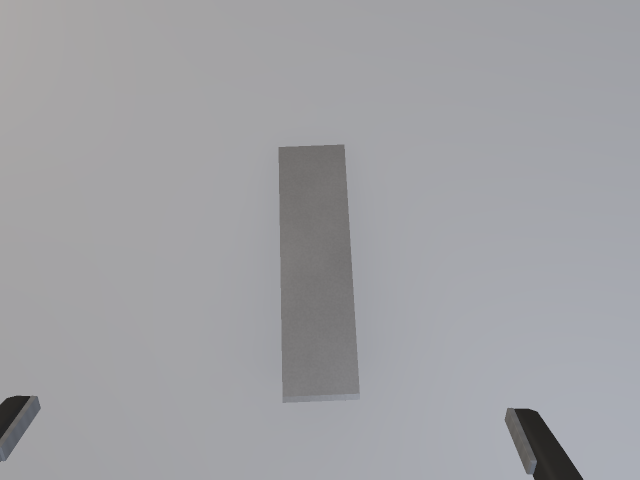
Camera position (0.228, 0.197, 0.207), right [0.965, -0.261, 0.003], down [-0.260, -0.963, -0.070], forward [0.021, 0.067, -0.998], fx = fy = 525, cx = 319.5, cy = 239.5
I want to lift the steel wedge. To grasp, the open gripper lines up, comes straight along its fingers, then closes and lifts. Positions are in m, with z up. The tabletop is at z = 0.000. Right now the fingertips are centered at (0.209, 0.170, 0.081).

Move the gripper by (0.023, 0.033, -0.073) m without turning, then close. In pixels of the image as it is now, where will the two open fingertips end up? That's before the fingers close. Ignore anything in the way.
(180, 253) and (469, 261)

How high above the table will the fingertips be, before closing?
0.008 m

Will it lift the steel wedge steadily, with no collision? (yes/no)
yes

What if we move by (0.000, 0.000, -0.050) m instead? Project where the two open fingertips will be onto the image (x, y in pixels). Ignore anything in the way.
(119, 365) and (451, 374)

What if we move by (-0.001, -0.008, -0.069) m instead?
(142, 377) and (442, 385)

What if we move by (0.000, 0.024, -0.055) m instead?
(108, 294) and (428, 302)

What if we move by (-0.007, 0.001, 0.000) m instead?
(11, 403) and (477, 415)

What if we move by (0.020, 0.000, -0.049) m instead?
(177, 349) and (510, 358)
